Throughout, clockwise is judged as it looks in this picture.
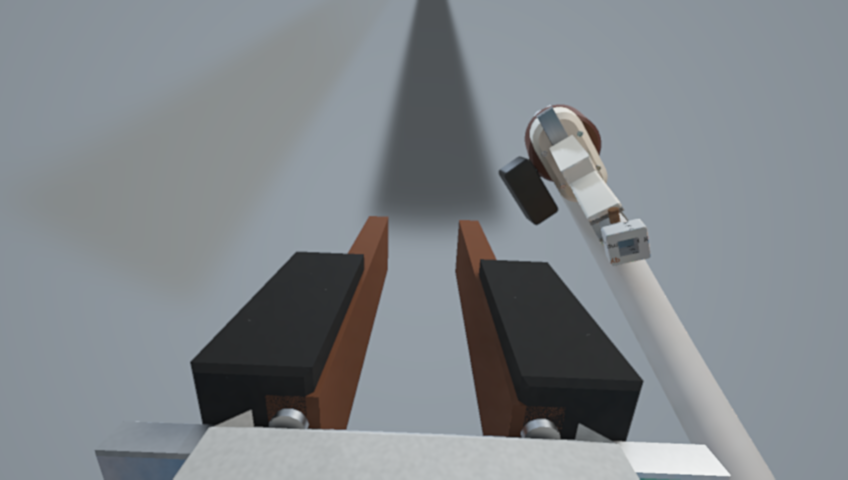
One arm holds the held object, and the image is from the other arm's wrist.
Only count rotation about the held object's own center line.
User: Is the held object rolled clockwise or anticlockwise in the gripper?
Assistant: clockwise
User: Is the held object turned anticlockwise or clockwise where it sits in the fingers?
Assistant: clockwise
